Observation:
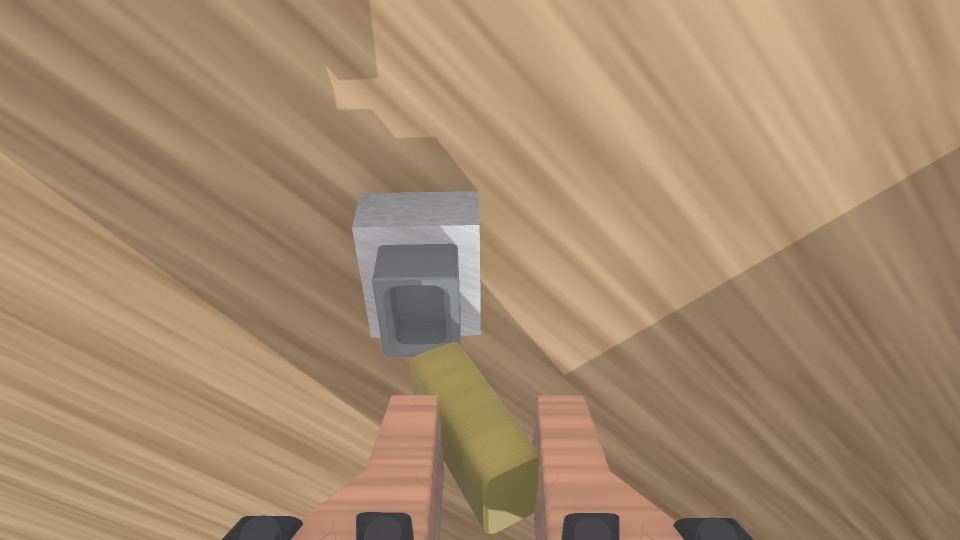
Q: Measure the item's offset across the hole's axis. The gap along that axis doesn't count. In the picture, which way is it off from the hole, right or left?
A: right
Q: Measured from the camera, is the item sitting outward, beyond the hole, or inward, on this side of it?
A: Outward
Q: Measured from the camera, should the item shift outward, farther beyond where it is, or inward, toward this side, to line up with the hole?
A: Inward
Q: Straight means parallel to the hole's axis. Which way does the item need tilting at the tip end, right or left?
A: Right
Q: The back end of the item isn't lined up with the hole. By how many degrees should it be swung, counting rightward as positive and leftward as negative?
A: -25.7°
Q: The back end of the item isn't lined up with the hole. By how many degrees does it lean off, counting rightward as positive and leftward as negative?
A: +25.7°
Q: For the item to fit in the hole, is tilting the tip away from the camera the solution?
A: No
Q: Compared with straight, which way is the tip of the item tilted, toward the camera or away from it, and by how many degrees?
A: Away from the camera, 6.8°
